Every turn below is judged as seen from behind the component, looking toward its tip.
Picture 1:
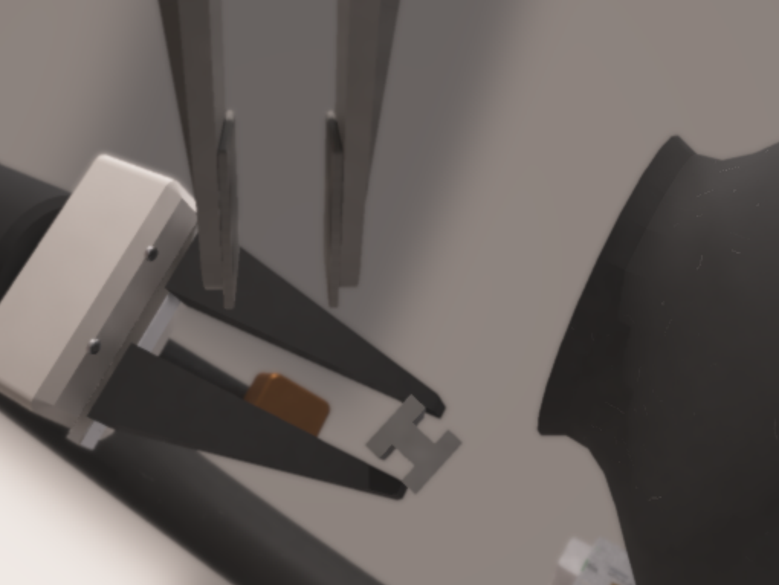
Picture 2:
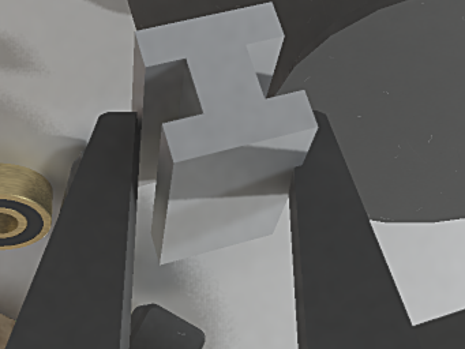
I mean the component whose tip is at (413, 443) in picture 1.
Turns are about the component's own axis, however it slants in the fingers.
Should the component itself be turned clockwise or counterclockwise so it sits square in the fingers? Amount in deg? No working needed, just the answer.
clockwise, 16.5 deg
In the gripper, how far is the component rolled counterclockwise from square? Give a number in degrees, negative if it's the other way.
16.5
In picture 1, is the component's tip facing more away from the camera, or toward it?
toward
